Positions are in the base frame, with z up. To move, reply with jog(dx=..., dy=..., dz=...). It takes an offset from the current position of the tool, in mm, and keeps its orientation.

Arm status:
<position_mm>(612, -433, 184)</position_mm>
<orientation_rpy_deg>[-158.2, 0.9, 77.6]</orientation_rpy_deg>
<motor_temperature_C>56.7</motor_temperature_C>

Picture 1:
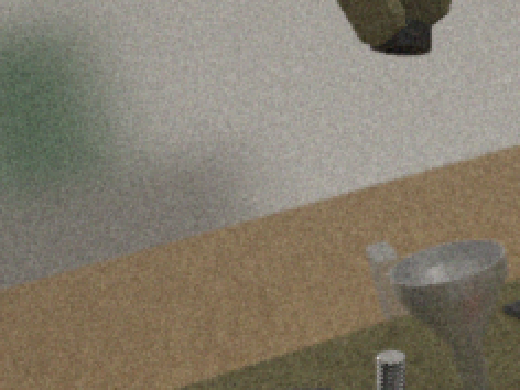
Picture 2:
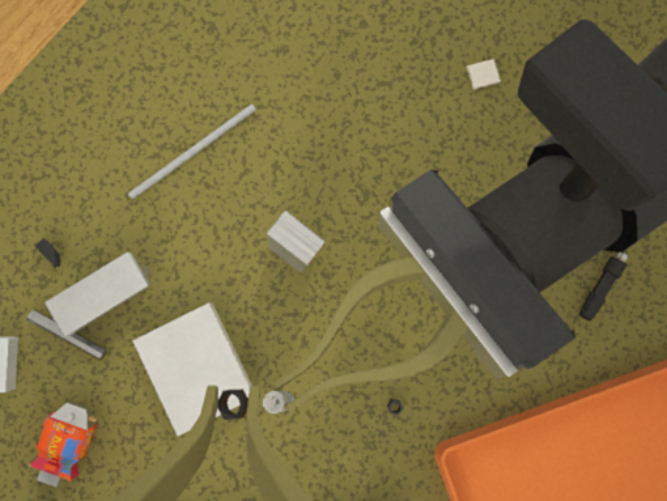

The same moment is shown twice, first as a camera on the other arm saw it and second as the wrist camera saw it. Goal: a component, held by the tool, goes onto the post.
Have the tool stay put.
jog(dx=0, dy=0, dz=0)
